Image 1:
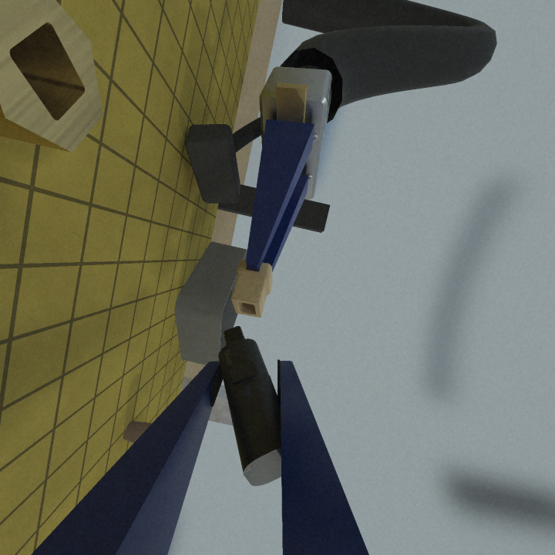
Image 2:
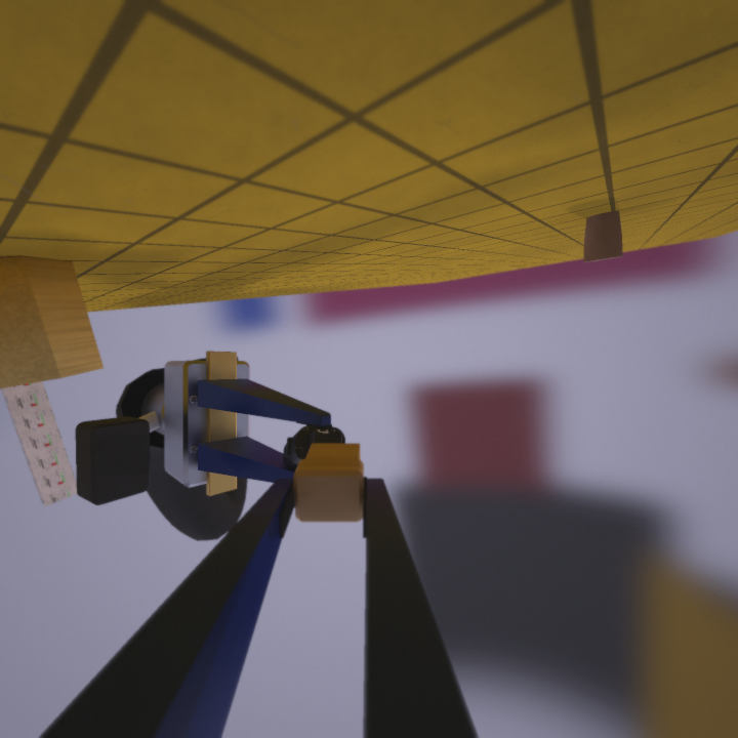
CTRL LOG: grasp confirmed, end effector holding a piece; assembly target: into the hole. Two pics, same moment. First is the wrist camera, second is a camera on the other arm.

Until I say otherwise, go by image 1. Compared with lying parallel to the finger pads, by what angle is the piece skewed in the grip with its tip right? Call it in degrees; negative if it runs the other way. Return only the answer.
-20
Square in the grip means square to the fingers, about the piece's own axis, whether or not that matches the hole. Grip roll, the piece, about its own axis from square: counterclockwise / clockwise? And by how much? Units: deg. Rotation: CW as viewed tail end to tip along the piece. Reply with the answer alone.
Counterclockwise, 8°
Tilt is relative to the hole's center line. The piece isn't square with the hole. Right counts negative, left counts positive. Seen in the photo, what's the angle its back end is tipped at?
-24°
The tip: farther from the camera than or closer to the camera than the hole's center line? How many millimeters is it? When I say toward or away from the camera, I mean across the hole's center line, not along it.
Closer, 4.5 mm
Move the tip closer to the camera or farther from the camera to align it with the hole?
Farther
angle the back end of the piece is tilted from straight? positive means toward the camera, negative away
+30°
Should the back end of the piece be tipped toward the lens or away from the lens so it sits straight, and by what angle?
Away from the lens, 30°
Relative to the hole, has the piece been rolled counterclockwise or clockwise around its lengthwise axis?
Counterclockwise
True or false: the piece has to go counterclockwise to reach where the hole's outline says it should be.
False.
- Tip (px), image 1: (234, 336)
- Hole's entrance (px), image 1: (246, 308)
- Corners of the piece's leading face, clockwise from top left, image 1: (222, 331), (239, 325), (245, 340), (228, 346)
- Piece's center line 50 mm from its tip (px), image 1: (268, 449)
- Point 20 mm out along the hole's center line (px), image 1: (236, 346)
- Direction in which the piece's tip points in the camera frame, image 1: [-0.35, -0.54, 0.76]
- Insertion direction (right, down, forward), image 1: [0.19, -0.83, 0.52]
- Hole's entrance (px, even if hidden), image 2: (336, 461)
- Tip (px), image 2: (328, 439)
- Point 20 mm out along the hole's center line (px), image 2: (340, 439)
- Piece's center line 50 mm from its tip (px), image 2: (305, 453)
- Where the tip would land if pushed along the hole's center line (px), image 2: (322, 458)
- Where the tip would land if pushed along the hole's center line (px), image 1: (243, 304)
